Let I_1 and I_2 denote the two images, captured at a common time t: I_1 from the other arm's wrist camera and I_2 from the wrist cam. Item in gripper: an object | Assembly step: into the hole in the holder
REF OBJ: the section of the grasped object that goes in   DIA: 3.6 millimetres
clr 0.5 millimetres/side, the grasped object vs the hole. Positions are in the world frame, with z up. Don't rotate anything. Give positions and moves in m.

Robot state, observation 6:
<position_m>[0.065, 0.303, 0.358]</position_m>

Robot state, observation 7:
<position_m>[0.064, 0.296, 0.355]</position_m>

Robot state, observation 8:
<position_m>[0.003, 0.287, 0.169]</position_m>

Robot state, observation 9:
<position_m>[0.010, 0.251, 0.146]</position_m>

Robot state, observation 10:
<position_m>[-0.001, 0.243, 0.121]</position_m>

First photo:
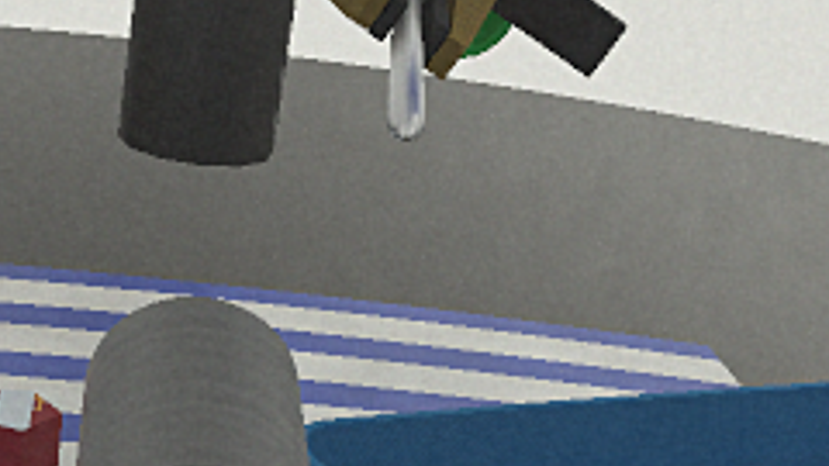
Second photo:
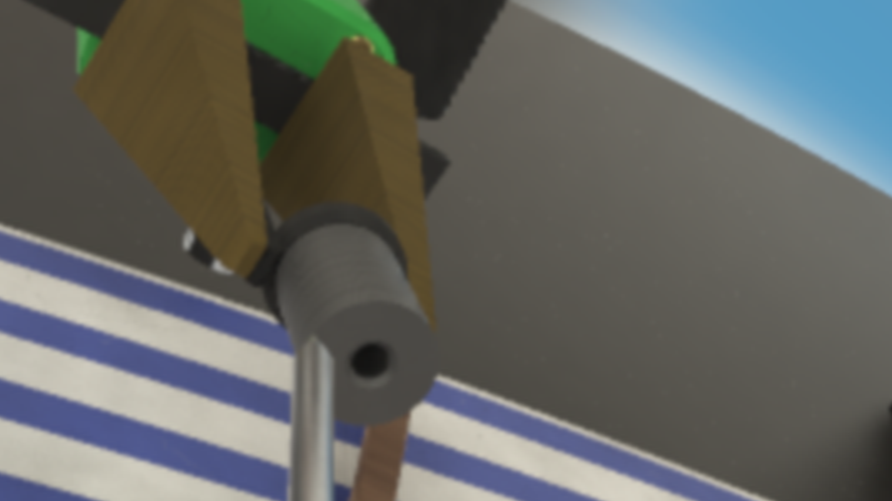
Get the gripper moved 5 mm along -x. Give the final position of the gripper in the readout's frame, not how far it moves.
[-0.006, 0.243, 0.121]
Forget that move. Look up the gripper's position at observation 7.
[0.064, 0.296, 0.355]
